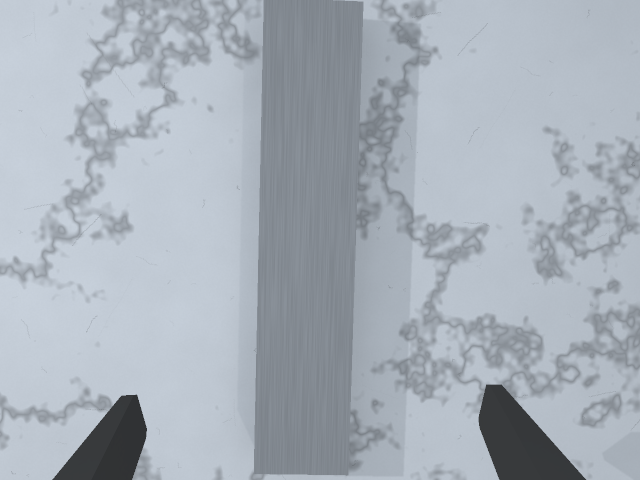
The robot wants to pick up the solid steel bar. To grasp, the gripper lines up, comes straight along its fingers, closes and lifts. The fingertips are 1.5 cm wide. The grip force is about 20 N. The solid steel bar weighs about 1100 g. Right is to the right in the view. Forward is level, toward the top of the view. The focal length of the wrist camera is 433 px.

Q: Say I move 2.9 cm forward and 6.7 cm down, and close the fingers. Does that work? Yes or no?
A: No

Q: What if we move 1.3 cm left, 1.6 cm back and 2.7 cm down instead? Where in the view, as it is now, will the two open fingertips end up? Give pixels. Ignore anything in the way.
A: (134, 424) and (407, 416)

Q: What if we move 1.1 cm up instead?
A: (123, 434) and (501, 422)

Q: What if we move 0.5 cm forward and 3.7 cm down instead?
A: (184, 348) and (439, 341)

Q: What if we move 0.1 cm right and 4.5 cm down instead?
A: (192, 355) and (433, 349)

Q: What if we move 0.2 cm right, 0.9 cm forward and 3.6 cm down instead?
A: (190, 339) and (446, 332)
